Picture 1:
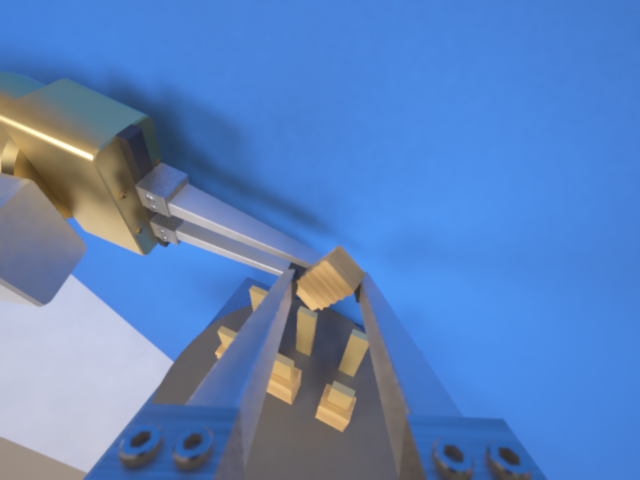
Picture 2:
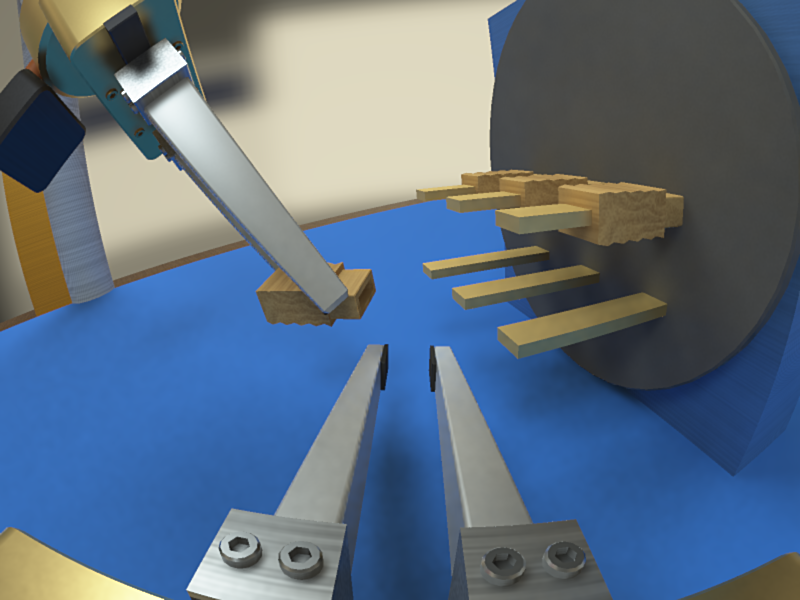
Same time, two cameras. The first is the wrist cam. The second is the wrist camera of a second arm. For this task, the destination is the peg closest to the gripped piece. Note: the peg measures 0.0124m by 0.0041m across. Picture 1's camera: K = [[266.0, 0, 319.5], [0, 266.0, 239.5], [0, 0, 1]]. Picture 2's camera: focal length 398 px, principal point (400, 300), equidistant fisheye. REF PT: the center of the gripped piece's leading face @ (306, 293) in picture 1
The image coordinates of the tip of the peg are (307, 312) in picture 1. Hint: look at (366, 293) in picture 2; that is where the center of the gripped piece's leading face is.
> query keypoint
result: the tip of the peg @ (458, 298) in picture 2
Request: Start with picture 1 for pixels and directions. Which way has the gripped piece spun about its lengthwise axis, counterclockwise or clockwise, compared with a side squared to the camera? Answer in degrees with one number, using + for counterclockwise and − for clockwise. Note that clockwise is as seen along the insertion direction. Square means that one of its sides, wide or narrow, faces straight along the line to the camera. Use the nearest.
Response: 13
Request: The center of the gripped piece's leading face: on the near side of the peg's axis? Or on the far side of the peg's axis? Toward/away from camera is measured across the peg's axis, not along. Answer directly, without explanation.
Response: near side
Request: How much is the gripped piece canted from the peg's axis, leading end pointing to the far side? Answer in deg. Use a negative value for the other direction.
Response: 11
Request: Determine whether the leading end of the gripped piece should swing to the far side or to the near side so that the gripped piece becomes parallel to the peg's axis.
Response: near side
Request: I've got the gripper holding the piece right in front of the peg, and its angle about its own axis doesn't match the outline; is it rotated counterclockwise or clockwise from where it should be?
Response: It's rotated 11° clockwise from where it should be.
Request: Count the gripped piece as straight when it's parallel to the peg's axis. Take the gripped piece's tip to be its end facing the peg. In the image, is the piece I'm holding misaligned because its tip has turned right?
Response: No
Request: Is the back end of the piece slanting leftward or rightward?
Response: It slants rightward.
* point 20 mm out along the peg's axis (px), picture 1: (309, 294)
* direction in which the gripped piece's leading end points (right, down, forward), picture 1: [-0.53, 0.45, 0.72]
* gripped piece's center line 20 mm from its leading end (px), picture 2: (313, 293)
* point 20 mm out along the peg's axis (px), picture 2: (403, 308)
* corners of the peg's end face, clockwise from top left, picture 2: (451, 288), (464, 299), (465, 310), (452, 298)
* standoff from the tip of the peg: 32.0 mm
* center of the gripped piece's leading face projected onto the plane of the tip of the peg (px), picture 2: (456, 277)
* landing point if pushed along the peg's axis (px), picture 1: (303, 322)
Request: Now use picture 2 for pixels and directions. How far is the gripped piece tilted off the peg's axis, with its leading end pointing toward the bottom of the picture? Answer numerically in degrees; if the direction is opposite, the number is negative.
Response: 10
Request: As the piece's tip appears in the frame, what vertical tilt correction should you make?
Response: Tip tilted up
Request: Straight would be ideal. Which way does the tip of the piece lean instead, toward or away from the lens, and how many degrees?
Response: Toward the lens, 28°
